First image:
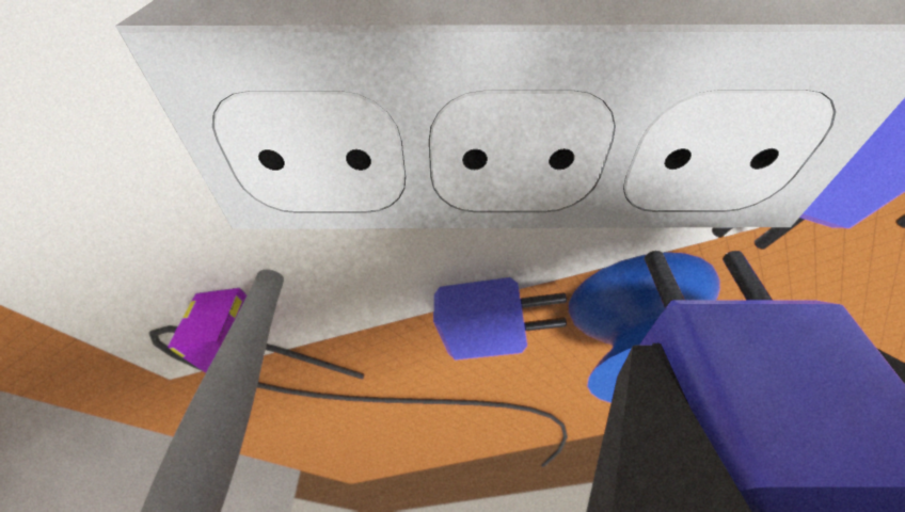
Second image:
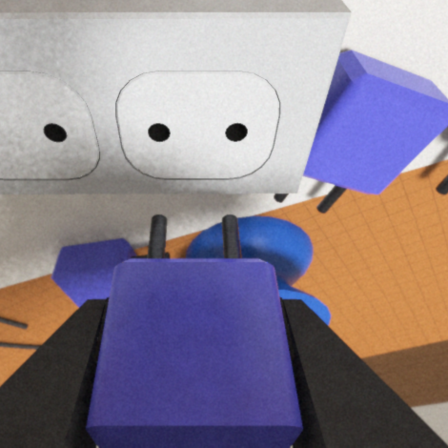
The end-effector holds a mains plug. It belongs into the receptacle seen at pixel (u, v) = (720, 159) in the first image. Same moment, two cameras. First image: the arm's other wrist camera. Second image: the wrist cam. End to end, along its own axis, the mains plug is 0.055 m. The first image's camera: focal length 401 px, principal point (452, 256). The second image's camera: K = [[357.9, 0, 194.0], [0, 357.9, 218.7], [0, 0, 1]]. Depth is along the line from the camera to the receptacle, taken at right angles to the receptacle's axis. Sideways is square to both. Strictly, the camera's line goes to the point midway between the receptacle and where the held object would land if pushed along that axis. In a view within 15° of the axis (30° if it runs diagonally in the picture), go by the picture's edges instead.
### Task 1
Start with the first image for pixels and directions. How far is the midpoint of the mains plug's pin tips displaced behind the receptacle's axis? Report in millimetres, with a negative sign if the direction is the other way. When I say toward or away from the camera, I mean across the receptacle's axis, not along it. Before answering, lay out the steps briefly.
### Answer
The first image: tip at (692, 255), receptacle at (720, 159)
The second image: tip at (194, 218), receptacle at (197, 132)
Let g be the gap along the axis, d the offset away from the first image's camera, and s the offset to the right in the first image
s ≈ -15.0 mm
In the first image it looks 15.9 mm out along the axis: 0.73 g + 0.68 d + 0.07 s = 15.9
In the second image it looks -1.3 mm across the axis (right is positive): 0.67 d + 0.74 s = -1.3
Solving: g = 9.6 mm, d = 14.6 mm
Answer: 14.6
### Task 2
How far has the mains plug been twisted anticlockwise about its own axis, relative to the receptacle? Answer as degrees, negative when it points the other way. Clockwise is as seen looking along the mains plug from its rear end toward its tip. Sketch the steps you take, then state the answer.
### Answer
Across its tip, its midline runs from (644, 255) to (740, 255)
Matched to the receptacle, that would run from (644, 255) to (740, 255)
So it's rolled about 0°
Answer: 0
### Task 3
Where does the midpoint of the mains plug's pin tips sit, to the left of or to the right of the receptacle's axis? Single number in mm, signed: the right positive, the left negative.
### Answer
-15.0
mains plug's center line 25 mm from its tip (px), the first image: (741, 347)
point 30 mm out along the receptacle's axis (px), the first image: (800, 262)
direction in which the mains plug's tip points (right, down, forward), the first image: [0.00, -0.75, 0.66]
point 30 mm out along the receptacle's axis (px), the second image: (199, 225)
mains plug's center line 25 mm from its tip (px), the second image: (194, 301)
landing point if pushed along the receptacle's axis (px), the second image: (194, 193)
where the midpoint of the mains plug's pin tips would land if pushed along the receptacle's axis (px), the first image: (677, 227)
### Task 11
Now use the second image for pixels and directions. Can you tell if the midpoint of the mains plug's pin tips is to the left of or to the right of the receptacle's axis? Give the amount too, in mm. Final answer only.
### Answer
1.1 mm left
